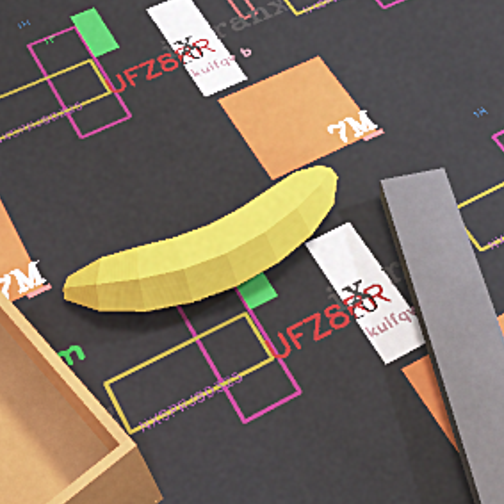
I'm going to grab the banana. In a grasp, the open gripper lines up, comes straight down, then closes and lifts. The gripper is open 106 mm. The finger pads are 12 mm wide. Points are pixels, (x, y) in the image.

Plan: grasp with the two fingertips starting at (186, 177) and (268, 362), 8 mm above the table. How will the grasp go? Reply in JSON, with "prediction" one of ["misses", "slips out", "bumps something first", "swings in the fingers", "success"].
{"prediction": "success"}
